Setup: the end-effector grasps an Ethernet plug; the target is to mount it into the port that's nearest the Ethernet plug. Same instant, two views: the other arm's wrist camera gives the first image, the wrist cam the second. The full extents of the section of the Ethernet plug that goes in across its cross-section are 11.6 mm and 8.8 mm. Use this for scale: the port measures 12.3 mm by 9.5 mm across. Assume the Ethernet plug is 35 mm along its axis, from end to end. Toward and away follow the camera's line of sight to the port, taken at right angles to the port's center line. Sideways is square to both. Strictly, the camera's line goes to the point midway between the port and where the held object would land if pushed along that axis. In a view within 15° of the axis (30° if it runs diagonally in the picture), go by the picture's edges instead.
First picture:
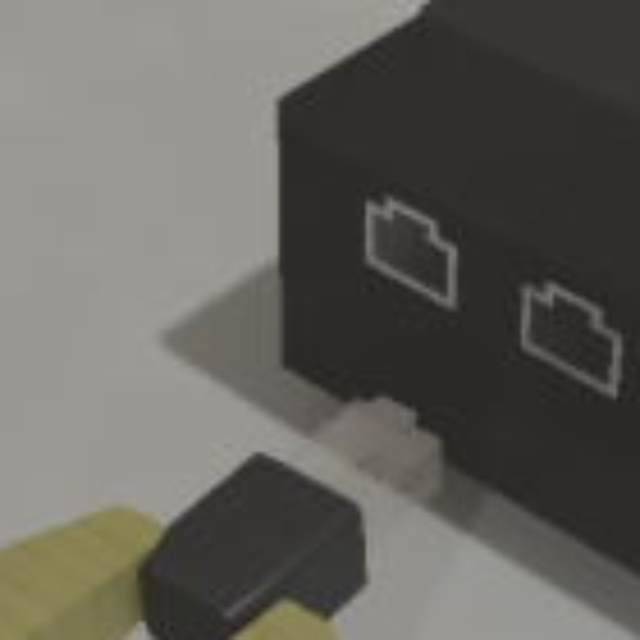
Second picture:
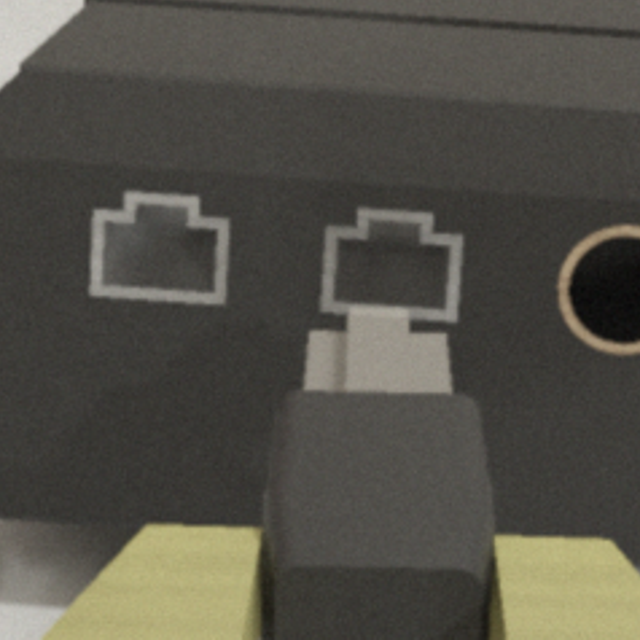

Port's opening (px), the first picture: (570, 341)
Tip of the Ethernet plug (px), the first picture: (401, 440)
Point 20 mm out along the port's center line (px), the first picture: (463, 424)
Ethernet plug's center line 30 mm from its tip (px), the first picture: (218, 600)
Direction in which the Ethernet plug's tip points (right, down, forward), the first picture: [0.60, -0.53, 0.61]
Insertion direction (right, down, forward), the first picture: [0.62, -0.48, 0.62]
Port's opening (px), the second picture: (391, 273)
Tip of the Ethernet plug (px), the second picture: (376, 367)
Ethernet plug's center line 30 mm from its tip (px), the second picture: (377, 597)
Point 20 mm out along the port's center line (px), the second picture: (386, 358)
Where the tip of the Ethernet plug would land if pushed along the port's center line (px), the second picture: (386, 237)
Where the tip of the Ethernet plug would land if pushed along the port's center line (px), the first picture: (567, 312)

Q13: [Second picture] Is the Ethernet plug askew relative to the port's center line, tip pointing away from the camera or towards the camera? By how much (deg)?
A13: Towards, 2°

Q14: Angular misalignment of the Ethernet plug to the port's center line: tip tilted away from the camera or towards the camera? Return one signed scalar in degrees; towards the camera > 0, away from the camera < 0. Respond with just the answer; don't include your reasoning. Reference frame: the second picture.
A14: 2

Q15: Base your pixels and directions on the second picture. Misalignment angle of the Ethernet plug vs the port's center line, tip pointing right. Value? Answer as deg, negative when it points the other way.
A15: -2

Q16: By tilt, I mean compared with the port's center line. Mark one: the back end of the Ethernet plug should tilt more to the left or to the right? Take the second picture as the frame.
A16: left

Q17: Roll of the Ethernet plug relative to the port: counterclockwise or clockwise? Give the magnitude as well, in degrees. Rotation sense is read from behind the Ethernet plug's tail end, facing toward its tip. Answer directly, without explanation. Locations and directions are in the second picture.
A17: Counterclockwise, 2°

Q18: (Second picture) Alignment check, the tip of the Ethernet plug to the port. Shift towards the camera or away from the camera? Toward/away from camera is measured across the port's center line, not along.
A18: Away

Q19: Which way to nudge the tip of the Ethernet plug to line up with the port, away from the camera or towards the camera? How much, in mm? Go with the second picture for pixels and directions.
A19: Away, 4 mm
